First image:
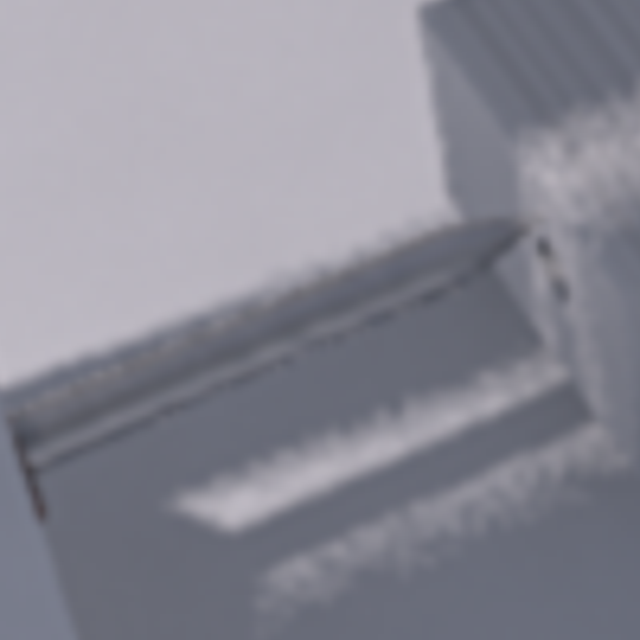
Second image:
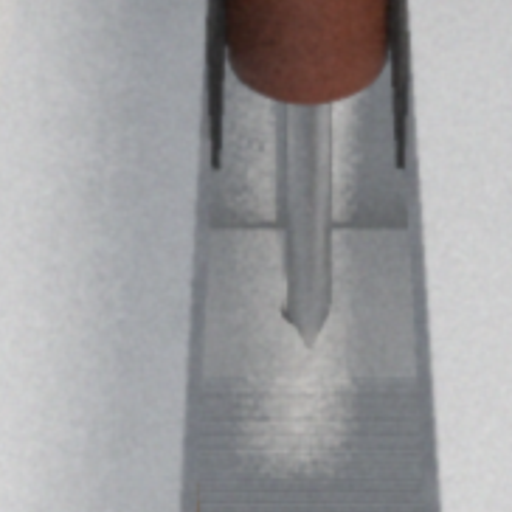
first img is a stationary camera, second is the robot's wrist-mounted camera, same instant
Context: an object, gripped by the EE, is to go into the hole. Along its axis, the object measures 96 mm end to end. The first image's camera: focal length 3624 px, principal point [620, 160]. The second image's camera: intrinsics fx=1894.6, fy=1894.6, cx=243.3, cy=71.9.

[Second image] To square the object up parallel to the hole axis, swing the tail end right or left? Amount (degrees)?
0.0 degrees
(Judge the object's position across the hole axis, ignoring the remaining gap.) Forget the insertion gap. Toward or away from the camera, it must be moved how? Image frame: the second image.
Away from the camera
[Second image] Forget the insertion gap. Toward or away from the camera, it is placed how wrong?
Too much toward the camera
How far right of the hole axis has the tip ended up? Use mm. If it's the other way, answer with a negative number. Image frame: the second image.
0
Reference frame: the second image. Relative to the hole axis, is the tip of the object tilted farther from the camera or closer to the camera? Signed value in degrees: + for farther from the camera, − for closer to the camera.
0.0
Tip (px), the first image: [541, 216]
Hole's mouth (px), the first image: [554, 271]
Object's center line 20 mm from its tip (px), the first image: [248, 344]
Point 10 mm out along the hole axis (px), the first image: [411, 334]
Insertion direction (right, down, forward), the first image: [0.88, -0.38, 0.27]
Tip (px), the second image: [309, 347]
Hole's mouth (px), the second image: [304, 308]
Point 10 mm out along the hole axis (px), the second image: [303, 237]
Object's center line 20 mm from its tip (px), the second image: [308, 199]
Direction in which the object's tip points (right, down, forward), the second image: [0.03, 0.73, 0.68]
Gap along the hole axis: 0 mm
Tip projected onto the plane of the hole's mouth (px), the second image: [309, 348]
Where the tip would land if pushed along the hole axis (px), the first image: [543, 215]
